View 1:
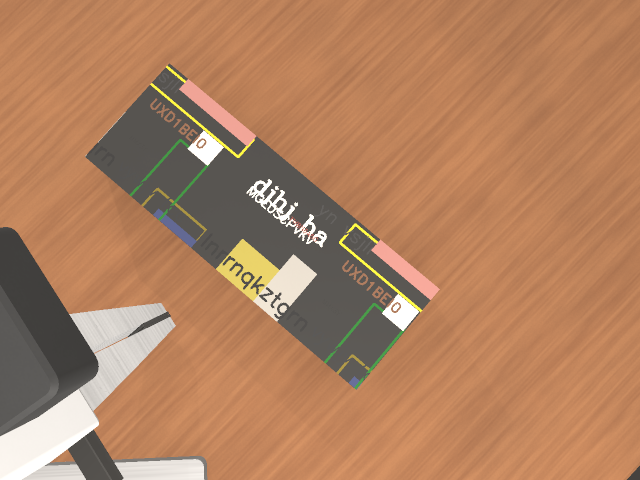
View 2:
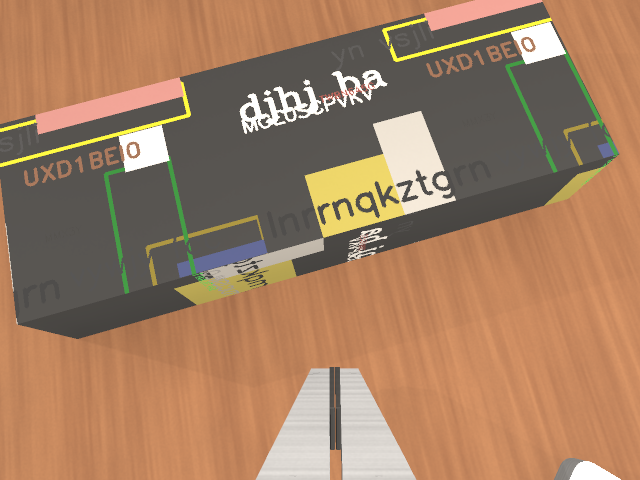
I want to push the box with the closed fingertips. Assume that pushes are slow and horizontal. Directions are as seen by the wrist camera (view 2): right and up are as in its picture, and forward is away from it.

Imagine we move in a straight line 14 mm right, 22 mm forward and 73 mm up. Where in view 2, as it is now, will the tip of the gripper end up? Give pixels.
[371, 164]

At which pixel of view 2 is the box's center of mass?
[302, 164]

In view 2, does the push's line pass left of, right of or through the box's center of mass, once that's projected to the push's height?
Right of it

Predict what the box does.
It slides, and turns counterclockwise by about 20° (seen from above).

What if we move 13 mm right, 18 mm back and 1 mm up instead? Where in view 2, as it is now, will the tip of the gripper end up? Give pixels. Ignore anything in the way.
[383, 399]
